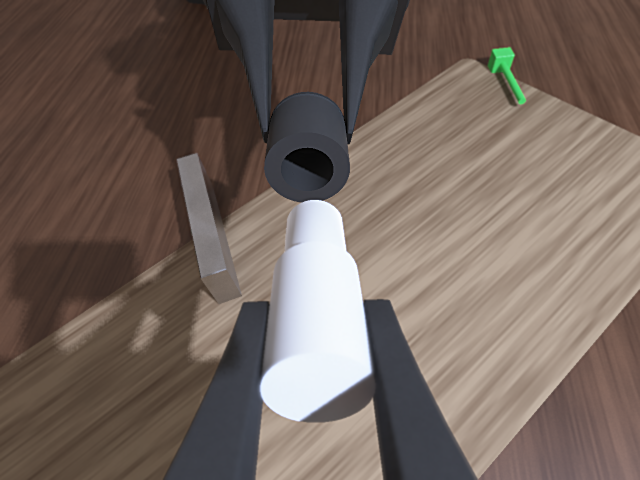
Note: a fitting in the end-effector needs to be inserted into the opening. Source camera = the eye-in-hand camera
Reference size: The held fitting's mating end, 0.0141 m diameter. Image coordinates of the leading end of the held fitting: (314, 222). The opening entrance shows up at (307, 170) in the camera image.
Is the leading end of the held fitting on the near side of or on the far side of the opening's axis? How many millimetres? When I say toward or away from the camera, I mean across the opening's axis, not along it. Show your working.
Tip at (314, 222), opening at (307, 170)
Gap along the axis ≈ 25.7 mm
Pushed straight in, it lands at (313, 163)
Its miss has a component of 6.9 px to the near side
Scale that way ≈ 2.74 px/mm
Offset = 6.9 / 2.74 = 2.5 mm
Answer: 2.5 mm to the near side
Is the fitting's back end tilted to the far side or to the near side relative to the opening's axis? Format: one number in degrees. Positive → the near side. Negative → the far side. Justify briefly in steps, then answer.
If it were straight, the fitting would be seen about 44° from end-on
It's seen about 32° from end-on
Its back end leans 44 - 32 = 12° to the near side, so its tip points to the far side
Answer: 12
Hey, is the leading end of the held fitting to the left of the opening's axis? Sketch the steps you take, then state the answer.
Tip at (314, 222), opening at (307, 170)
Gap along the axis ≈ 25.7 mm
Pushed straight in, it lands at (313, 163)
Its miss has a component of 6.4 px right
Scale that way ≈ 3.32 px/mm
Offset = 6.4 / 3.32 = 1.9 mm
Answer: no
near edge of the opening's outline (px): (307, 147)
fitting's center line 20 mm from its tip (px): (315, 273)
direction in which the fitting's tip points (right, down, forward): [-0.02, -0.57, 0.82]
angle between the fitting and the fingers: 1°
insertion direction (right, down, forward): [-0.02, -0.72, 0.69]
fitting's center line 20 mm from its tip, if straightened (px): (315, 286)
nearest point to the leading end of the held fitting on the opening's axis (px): (306, 230)
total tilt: 11°
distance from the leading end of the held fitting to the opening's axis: 3.2 mm
